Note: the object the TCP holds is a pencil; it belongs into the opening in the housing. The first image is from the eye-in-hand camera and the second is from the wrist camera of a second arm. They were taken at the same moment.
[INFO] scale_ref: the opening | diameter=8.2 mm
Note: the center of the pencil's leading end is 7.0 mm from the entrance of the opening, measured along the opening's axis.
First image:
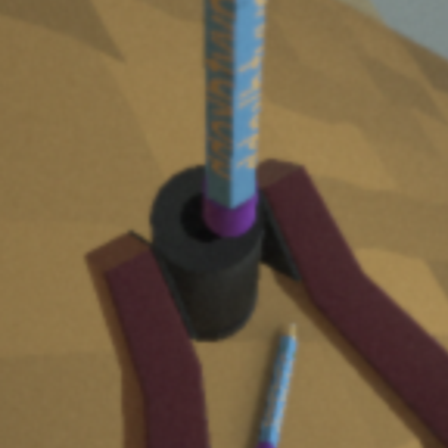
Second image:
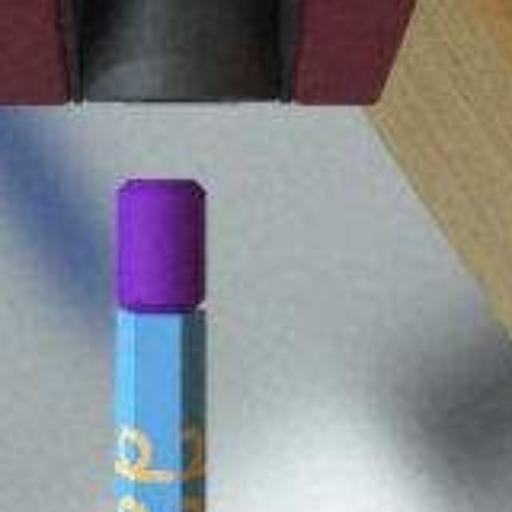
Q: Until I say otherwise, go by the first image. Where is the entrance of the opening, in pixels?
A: (206, 217)

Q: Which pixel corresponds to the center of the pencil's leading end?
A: (229, 214)

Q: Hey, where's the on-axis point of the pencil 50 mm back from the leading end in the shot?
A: (232, 43)

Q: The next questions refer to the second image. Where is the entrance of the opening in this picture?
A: (181, 100)

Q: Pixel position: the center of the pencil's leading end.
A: (161, 179)

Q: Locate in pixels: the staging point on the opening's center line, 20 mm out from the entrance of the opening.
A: (181, 326)

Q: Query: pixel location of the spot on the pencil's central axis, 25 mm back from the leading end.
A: (161, 475)

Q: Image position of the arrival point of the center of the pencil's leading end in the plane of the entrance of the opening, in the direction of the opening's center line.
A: (161, 99)

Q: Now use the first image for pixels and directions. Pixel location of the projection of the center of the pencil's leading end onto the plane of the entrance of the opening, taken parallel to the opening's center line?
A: (229, 233)

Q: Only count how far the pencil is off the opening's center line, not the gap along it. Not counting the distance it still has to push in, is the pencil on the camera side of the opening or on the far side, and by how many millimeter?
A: On the camera side, 2.6 mm.

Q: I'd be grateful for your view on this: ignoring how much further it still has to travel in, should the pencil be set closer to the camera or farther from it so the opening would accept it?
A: farther
